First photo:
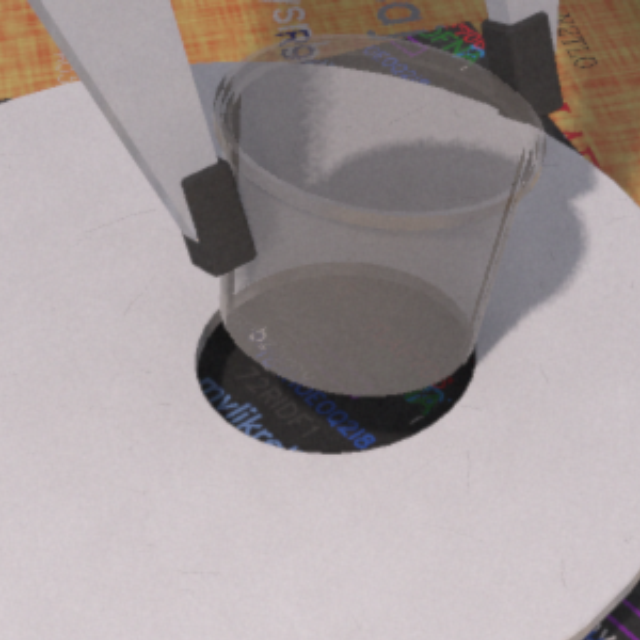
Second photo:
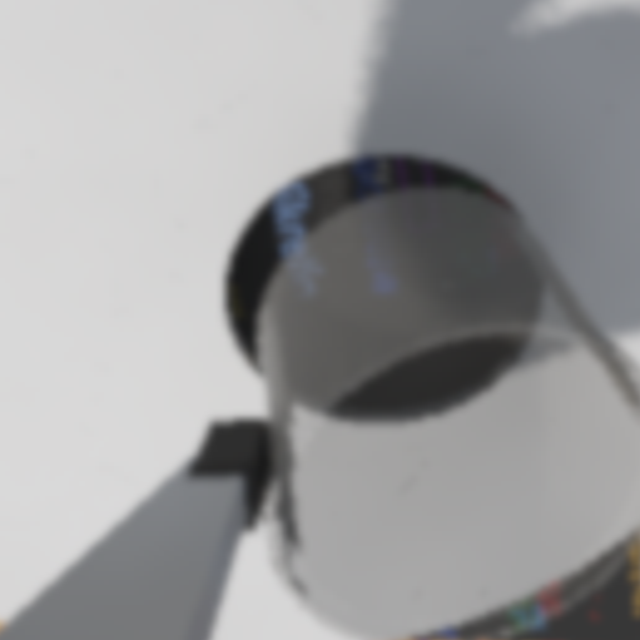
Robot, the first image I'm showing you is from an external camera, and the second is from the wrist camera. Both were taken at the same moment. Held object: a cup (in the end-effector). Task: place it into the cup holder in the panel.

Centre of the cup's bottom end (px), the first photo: x=349, y=310
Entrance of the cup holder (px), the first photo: x=335, y=352
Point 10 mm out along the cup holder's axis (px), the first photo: x=332, y=301
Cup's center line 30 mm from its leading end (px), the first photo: x=378, y=133
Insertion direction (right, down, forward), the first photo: [0.05, 0.67, 0.74]
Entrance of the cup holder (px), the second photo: x=385, y=295
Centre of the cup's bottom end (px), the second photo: x=410, y=318
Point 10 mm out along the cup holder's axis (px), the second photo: x=387, y=340
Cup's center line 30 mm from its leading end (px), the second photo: x=470, y=481
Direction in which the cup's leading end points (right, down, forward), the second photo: [-0.26, -0.42, 0.87]
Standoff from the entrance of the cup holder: 6 mm
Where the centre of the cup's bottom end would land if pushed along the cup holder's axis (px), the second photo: x=408, y=290
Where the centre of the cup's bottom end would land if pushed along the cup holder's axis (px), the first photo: x=350, y=342
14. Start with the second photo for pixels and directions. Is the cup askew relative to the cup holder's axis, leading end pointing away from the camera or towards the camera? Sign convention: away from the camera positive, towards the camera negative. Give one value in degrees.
-2
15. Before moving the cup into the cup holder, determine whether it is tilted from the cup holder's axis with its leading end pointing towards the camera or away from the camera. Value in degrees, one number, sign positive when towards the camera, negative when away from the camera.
2
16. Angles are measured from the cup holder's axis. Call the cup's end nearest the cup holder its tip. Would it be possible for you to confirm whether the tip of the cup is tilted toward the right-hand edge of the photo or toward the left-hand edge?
It is tilted toward the left-hand edge.
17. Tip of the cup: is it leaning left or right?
Left.
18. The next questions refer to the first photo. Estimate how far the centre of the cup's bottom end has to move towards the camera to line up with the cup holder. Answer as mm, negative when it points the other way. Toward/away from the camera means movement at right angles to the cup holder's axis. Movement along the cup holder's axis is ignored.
2
